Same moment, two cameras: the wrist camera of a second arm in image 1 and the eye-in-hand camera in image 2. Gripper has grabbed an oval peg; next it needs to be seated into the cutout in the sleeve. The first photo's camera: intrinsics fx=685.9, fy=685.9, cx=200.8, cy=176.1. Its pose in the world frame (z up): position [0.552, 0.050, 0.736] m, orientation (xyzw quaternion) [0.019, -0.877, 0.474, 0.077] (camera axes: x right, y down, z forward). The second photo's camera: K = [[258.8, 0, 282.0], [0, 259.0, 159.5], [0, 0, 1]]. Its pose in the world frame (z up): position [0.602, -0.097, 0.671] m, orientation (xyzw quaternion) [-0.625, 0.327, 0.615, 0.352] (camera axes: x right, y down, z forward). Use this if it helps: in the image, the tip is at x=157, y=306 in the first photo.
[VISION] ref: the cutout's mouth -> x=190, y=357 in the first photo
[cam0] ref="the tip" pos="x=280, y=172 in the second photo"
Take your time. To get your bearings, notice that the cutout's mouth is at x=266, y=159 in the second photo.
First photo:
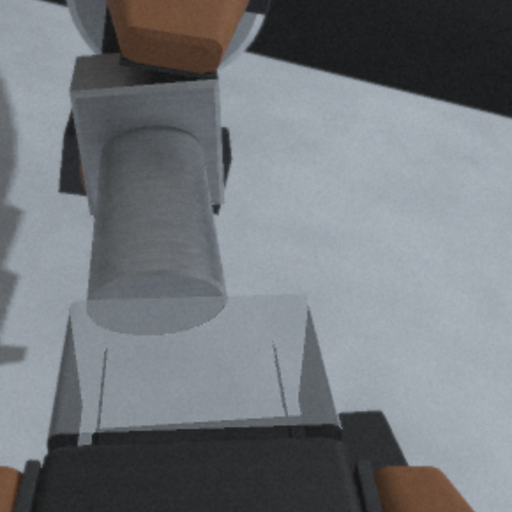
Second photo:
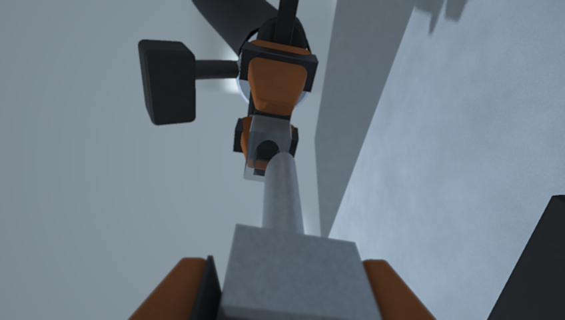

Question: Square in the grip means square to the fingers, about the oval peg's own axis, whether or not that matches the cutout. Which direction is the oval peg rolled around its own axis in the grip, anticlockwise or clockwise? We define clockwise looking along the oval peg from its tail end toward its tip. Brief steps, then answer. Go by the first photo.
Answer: Across its tip, its midline runs from x=90, y=312 to x=223, y=299
Square in the fingers, that would run from x=90, y=300 to x=222, y=311
So it's rolled about 14° clockwise
So: clockwise

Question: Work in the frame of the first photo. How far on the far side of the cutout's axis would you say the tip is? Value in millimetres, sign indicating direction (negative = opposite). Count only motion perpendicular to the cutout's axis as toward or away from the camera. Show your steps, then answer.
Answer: The first photo: tip at x=157, y=306, cutout at x=190, y=357
The second photo: tip at x=280, y=172, cutout at x=266, y=159
Let g be the gap along the axis, d the offset away from the first photo's camera, and s the offset to the right in the first photo
s ≈ -3.9 mm
In the first photo it looks 6.7 mm out along the axis: 0.73 g - 0.69 d - 0.02 s = 6.7
In the second photo it looks 5.6 mm across the axis (right is positive): 1.0 d - 0.06 s = 5.6
Solving: g = 14.1 mm, d = 5.4 mm
So: 5.4

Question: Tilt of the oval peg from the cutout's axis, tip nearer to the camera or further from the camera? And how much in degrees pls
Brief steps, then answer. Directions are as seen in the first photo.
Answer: Tip at x=157, y=306
50 mm back along its center line: x=150, y=132
If it were straight, that would be at x=160, y=128
The difference has a component of 3.6 px further from the camera
At about 4.56 px/mm, that's 3.6 / 4.56 = 0.8 mm
Its tail end leans asin(0.8 / 50) = 1° that way, so its tip points nearer to the camera
So: 1° nearer

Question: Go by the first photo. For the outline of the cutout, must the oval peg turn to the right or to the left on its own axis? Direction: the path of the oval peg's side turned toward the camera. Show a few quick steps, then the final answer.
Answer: Across its tip, its midline runs from x=90, y=312 to x=223, y=299
Matched to the cutout, that would run from x=90, y=309 to x=223, y=302
So it's rolled about 3° to the left
So: right

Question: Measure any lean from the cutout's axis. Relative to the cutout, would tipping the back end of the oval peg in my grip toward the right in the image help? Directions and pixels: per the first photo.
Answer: Yes

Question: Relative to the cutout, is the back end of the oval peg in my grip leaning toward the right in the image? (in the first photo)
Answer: No
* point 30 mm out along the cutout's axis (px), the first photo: x=184, y=204
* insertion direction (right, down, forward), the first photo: [0.04, 0.53, -0.85]
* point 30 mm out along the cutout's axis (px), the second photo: x=262, y=207
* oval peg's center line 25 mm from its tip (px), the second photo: x=281, y=219
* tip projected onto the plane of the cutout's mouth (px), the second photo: x=280, y=153
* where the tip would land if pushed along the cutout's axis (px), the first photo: x=155, y=391

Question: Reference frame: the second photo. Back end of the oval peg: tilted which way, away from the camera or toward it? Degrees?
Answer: Toward the camera, 2°

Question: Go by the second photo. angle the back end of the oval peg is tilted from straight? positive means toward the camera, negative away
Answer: +2°
